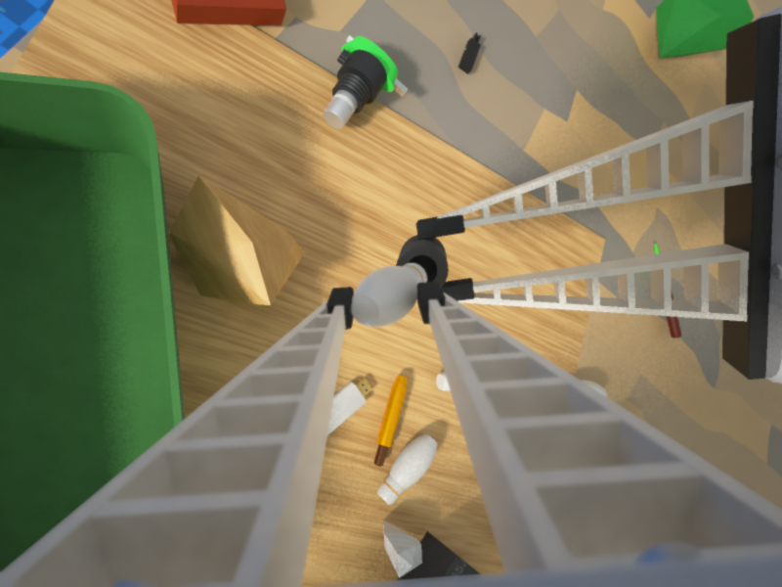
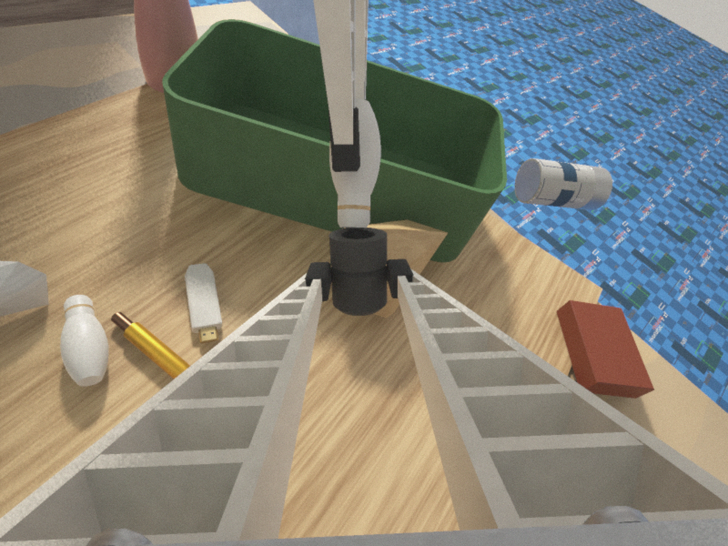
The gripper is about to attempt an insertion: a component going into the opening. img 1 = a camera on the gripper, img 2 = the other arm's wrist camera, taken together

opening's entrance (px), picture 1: (421, 270)
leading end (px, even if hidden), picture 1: (414, 276)
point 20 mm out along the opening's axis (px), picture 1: (420, 284)
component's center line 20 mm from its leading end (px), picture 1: (393, 291)
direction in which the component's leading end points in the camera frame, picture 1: [0.38, -0.26, 0.89]
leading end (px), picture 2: (353, 227)
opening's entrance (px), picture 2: (358, 234)
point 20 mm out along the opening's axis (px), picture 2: (356, 171)
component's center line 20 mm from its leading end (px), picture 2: (354, 166)
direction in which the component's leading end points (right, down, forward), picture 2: [-0.02, 1.00, 0.06]
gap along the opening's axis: 1.5 mm
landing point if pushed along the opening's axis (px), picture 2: (353, 232)
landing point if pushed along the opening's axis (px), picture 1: (414, 275)
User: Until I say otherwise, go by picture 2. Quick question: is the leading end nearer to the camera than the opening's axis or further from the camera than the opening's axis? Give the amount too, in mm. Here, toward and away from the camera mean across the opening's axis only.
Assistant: further, 2.9 mm
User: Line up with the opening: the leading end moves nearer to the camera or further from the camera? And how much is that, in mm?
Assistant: nearer, 2.9 mm
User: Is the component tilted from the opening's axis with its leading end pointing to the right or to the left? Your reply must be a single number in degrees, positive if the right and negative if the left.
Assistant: -2.7
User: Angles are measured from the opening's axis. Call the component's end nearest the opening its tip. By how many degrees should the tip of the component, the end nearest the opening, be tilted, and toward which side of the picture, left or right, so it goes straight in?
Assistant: 2.7° to the right
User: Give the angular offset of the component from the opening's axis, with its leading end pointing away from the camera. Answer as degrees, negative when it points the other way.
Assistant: -17.3
